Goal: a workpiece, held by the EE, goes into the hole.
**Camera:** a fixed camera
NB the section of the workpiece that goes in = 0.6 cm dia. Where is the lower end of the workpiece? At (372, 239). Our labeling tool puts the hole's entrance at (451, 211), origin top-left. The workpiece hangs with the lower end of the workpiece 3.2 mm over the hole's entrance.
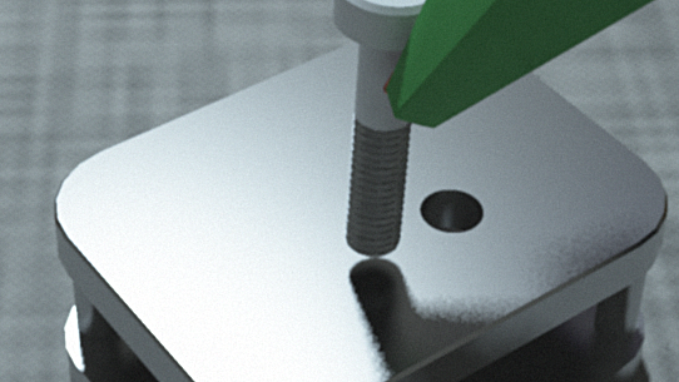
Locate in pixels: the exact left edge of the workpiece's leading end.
(344, 237)
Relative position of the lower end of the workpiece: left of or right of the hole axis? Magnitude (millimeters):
8.3 mm left
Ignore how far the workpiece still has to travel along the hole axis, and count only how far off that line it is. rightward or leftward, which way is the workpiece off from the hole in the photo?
leftward
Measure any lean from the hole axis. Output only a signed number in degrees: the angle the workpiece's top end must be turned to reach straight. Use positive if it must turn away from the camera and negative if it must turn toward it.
-2
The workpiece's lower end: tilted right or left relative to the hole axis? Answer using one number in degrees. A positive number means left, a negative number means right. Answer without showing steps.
+1
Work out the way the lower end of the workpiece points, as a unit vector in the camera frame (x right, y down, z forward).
[-0.05, 0.80, 0.60]
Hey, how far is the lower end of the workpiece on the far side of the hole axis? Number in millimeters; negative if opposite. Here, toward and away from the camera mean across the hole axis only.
-8.7
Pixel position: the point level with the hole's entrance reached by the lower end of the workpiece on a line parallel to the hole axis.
(371, 261)
